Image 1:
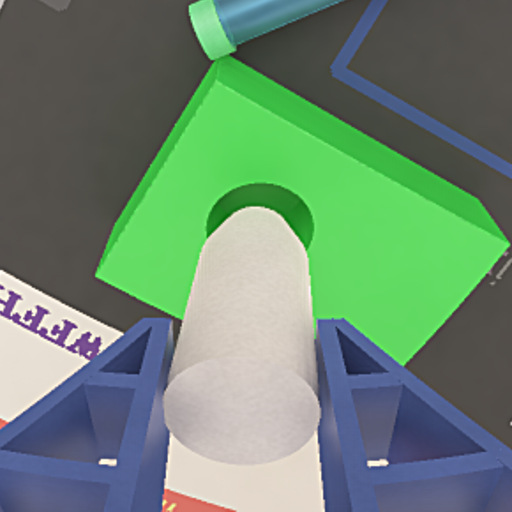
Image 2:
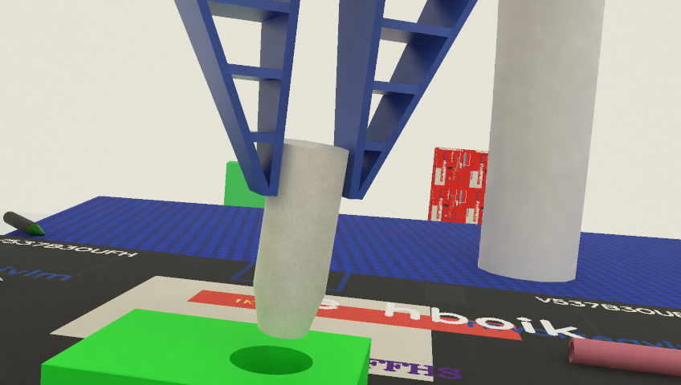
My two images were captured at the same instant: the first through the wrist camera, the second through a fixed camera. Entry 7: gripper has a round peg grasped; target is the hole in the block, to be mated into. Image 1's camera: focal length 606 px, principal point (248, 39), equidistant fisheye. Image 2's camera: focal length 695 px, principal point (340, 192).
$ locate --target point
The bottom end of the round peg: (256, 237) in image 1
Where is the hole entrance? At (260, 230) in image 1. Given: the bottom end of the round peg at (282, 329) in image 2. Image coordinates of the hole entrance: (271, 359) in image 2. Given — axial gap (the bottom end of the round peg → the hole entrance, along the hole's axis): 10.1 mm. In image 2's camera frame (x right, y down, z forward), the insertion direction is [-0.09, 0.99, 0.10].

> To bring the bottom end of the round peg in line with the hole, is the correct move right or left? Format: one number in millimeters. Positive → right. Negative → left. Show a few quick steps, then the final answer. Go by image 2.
Tip at (282, 329), hole at (271, 359)
Gap along the axis ≈ 10.1 mm
Pushed straight in, it lands at (279, 364)
Its miss has a component of 8.8 px right
Scale that way ≈ 3.61 px/mm
Offset = 8.8 / 3.61 = 2.4 mm
Answer: -2.4

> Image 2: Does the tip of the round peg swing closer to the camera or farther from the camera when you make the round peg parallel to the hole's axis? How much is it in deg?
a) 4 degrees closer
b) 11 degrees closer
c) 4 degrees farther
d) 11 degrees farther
a

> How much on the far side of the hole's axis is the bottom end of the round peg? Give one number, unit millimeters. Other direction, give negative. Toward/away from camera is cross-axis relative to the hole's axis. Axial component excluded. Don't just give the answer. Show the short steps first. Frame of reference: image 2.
Image 2: tip at (282, 329), hole at (271, 359)
Image 1: tip at (256, 237), hole at (260, 230)
Let g be the gap along the axis, d the offset away from image 2's camera, and s the offset to the right in image 2
s ≈ 2.4 mm
In image 2 it looks 8.2 mm out along the axis: 0.94 g + 0.33 d = 8.2
In image 1 it looks 1.4 mm out along the axis: 0.52 g + 0.79 d - 0.32 s = 1.4
Solving: g = 10.1 mm, d = -3.9 mm
Answer: -3.9

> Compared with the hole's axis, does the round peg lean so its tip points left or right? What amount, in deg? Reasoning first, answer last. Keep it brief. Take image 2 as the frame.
Tip at (282, 329)
50 mm back along its center line: (311, 149)
If it were straight, that would be at (297, 147)
The difference has a component of 14.1 px right
At about 3.78 px/mm, that's 14.1 / 3.78 = 3.7 mm
Its tail end leans asin(3.7 / 50) = 4° that way, so its tip points left
Answer: Left, 4 degrees
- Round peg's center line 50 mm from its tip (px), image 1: (241, 408)
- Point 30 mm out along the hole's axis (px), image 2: (279, 254)
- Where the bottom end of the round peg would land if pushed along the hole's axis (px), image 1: (255, 212)

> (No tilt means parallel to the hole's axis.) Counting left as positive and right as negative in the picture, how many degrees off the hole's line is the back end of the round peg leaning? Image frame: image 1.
3°

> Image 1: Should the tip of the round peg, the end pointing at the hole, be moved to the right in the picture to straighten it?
No
